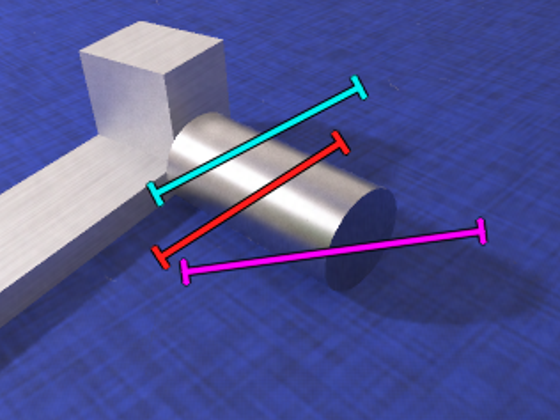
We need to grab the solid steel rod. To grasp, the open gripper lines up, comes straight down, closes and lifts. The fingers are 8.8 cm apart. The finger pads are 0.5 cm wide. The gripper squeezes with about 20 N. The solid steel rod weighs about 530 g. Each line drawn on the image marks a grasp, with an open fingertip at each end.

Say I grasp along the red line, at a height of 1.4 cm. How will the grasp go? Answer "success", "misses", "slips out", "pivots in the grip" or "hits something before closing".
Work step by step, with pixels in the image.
Open fingertips: [160, 257] and [340, 142]
Way in: clear.
The fingers overlap it by 2.0 cm from their tips.
Width at the pads: 3.4 cm
Once gripped, the pads press on it head-on.
Weight: about 530 g
Center of mass: [274, 194], 0.8 cm horizontally from the middle of where it's gripped
The pads can hold that.
Answer: success
